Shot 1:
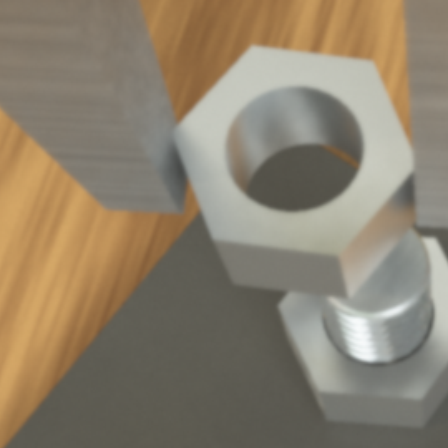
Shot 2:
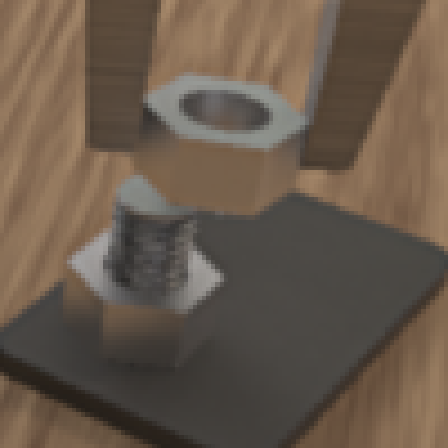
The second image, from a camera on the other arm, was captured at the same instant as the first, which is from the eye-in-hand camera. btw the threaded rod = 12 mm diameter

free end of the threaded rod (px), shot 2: (158, 194)
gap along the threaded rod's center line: 5.5 mm
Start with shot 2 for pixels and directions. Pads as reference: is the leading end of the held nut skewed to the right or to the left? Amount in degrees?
left, 1°
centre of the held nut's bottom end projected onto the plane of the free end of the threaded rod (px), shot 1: (314, 227)
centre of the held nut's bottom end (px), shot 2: (211, 177)
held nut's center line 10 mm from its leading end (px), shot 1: (294, 149)
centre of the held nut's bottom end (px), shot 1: (308, 201)
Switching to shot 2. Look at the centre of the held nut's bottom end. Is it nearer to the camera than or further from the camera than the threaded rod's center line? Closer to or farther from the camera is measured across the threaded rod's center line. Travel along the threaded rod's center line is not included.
nearer
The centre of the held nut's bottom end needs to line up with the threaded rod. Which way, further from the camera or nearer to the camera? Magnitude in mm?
further, 2.7 mm
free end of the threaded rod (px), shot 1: (372, 263)
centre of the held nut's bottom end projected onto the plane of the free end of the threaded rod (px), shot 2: (204, 211)
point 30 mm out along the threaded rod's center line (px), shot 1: (352, 91)
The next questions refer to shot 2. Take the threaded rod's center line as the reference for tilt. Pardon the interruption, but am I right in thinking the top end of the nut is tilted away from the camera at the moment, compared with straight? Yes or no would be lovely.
Yes
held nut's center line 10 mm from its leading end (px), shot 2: (225, 111)
